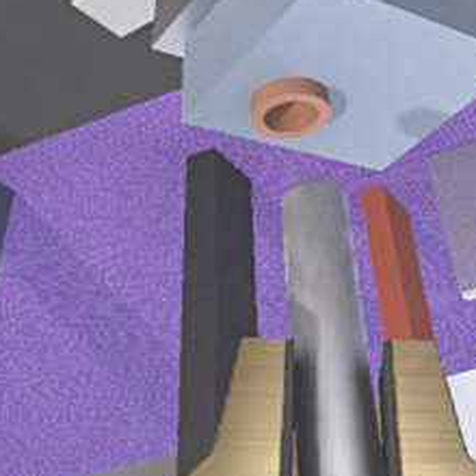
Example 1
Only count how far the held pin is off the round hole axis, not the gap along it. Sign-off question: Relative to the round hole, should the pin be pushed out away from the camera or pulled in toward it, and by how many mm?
Out away from the camera, 8 mm
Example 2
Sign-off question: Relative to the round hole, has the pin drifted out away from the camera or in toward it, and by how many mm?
In toward the camera, 8 mm
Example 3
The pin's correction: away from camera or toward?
Away from the camera.
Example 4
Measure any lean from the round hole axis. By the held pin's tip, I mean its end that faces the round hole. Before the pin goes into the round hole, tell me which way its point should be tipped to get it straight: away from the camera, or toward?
Toward
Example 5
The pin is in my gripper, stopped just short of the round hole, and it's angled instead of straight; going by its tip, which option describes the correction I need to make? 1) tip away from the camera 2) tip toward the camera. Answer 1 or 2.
2
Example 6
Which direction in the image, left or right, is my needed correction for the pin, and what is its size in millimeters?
Left, 2 mm
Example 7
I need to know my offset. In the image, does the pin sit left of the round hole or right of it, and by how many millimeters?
Right of it, 2 mm
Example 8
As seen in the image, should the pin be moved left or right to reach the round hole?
Left
